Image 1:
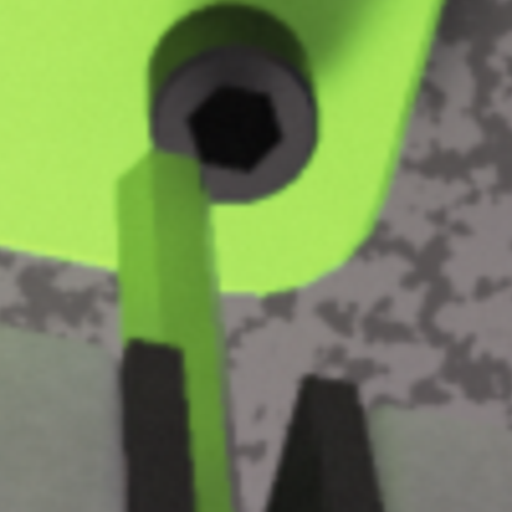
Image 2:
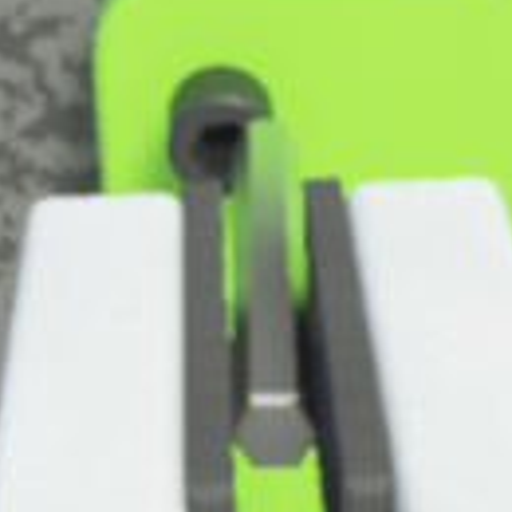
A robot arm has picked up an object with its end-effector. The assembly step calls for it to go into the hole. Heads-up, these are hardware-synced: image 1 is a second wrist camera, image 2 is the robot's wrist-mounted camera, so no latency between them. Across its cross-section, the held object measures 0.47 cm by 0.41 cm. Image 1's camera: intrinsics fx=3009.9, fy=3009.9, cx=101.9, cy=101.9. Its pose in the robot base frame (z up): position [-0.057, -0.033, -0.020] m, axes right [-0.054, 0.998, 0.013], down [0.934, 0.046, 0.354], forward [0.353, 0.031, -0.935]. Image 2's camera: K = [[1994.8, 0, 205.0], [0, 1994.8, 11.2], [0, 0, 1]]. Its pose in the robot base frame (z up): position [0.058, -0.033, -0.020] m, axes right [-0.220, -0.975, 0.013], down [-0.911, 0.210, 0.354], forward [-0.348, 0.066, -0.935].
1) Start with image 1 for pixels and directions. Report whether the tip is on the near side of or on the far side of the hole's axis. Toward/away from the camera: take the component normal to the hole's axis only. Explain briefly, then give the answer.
Image 1: tip at [162, 188], hole at [235, 128]
Image 2: tip at [267, 146], hole at [222, 149]
Let g be the gap along the axis, d the offset away from image 1's camera, and s the offset to the right in image 1
s ≈ -3.8 mm
In image 1 it looks 2.3 mm out along the axis: 0.37 g + 0.93 d + 0.03 s = 2.3
In image 2 it looks -0.1 mm out along the axis: 0.42 g - 0.85 d + 0.31 s = -0.1
Solving: g = 4.3 mm, d = 0.9 mm
Final answer: far side
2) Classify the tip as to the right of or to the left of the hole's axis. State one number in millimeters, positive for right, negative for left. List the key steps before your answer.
Tip at [162, 188], hole at [235, 128]
Gap along the axis ≈ 4.4 mm
Pushed straight in, it lands at [160, 154]
Its miss has a component of 77.4 px left
Scale that way ≈ 20.49 px/mm
Offset = 77.4 / 20.49 = 3.8 mm
Final answer: -3.8
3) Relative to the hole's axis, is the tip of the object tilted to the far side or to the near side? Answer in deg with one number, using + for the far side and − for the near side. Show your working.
If it were straight, the object would be seen about 22° from end-on
It's seen about 29° from end-on
Its tail end leans 29 - 22 = 7° to the far side, so its tip points to the near side
Final answer: -7
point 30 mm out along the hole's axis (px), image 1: [275, 404]
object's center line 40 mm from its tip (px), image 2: [273, 388]
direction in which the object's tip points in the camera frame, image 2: [0.02, -0.26, 0.97]
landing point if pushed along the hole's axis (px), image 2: [264, 121]
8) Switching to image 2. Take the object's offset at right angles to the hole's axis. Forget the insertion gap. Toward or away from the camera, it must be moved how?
Away from the camera
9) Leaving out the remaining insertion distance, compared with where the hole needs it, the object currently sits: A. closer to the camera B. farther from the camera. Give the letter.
A
